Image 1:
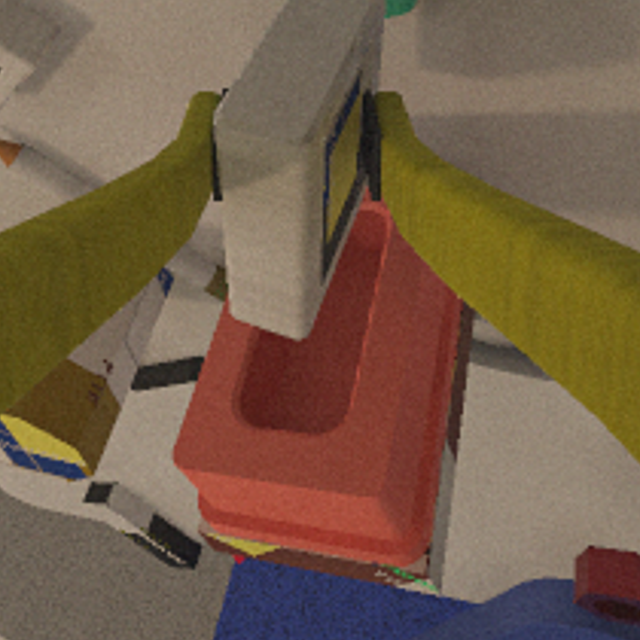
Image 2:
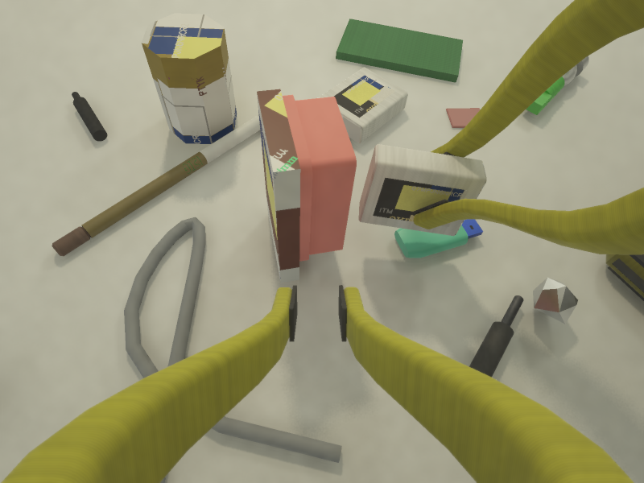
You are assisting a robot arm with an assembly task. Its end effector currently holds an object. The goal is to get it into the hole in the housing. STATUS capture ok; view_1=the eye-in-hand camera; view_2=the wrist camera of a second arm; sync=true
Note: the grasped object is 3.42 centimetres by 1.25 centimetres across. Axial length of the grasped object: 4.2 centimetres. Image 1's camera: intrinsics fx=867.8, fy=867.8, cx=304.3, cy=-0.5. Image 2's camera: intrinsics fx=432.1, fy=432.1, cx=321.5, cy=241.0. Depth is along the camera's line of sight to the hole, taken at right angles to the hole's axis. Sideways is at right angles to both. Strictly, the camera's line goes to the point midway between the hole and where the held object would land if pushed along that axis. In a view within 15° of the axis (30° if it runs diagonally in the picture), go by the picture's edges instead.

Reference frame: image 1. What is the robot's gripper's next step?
Swing the object's back end 16 degrees left and 8 degrees farther from the camera, pivoting on its leading end. Turn it 5 degrees counterclockwise, as seen from its back end. Move the object 4 mm left and 3 mm closer to the camera. Then guide it straight in.

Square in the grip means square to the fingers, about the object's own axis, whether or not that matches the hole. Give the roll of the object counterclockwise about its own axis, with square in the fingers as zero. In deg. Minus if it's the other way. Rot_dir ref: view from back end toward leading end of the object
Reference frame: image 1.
-21
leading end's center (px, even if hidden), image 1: (305, 239)
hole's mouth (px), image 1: (315, 305)
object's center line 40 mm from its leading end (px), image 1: (307, 54)
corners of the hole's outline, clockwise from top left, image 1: (296, 205), (390, 206), (340, 435), (228, 420)
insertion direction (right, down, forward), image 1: [0.31, 0.75, 0.58]
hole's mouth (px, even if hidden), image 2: (338, 179)
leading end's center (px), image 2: (366, 184)
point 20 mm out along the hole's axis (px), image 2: (386, 173)
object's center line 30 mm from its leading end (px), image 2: (438, 195)
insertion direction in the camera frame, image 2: [-0.98, 0.15, -0.15]
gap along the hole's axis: 12 mm
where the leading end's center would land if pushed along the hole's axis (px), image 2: (338, 188)
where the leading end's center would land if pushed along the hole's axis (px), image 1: (327, 281)
